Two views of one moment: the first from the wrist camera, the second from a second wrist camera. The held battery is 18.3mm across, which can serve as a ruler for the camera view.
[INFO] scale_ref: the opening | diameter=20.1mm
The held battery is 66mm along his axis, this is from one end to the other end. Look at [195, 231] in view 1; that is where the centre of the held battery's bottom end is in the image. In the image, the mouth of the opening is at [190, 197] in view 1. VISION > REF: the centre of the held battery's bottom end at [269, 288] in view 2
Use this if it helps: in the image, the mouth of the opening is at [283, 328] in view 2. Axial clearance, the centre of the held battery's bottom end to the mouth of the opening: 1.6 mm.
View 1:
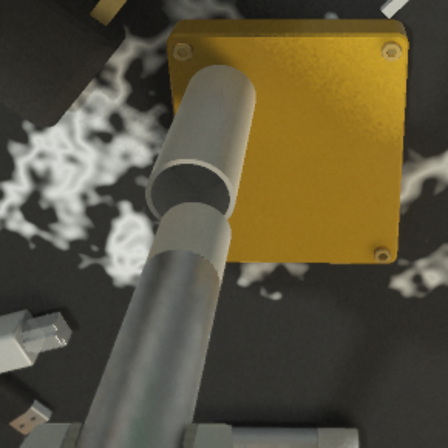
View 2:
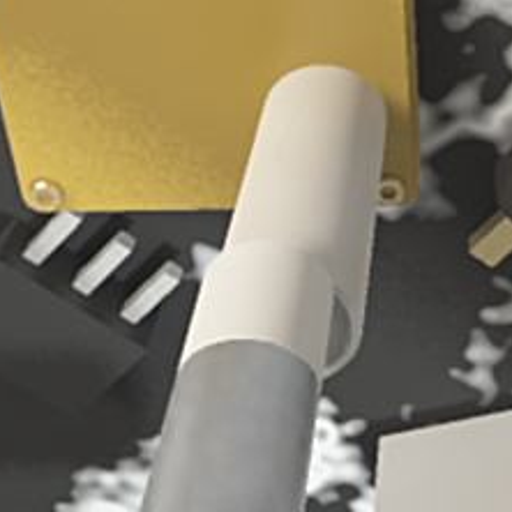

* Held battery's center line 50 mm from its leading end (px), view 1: [144, 407]
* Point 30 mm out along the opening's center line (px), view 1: [163, 285]
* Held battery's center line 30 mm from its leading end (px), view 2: [231, 471]
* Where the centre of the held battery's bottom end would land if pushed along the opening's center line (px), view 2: [271, 279]
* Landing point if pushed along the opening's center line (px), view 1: [196, 226]
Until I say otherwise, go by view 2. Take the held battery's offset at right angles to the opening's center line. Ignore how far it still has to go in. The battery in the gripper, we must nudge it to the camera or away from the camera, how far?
Away from the camera, 9 mm.
